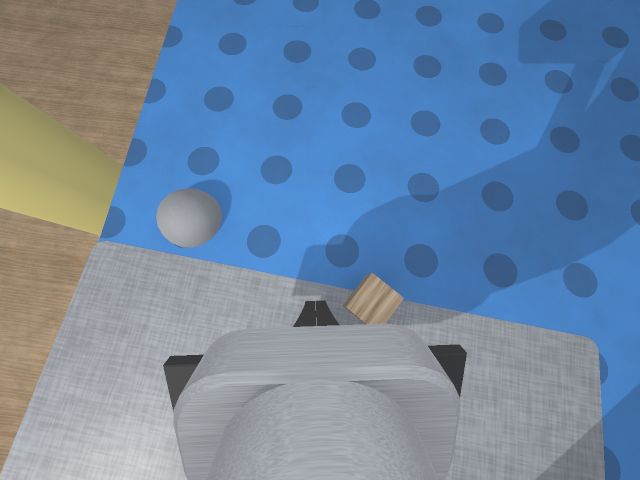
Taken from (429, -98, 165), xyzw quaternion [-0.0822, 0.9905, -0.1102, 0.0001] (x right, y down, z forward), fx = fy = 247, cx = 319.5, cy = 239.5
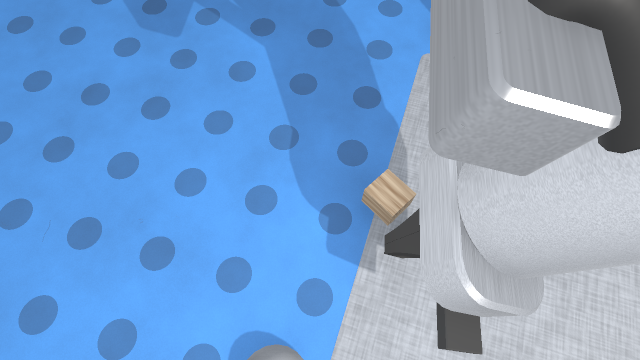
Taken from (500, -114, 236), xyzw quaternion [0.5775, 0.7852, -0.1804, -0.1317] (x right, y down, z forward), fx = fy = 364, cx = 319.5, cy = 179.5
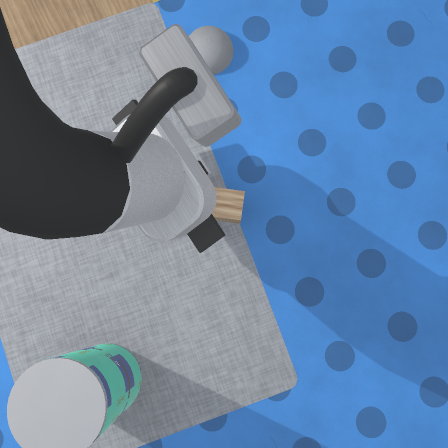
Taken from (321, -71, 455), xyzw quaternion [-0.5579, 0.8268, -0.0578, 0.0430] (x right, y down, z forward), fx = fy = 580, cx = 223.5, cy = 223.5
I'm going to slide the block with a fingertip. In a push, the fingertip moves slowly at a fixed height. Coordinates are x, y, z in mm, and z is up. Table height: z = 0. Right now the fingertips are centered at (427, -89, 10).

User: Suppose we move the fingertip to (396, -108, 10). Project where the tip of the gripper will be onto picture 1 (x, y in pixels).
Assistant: (370, 286)

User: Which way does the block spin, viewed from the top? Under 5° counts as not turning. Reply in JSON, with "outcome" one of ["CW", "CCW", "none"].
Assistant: {"outcome": "CW"}
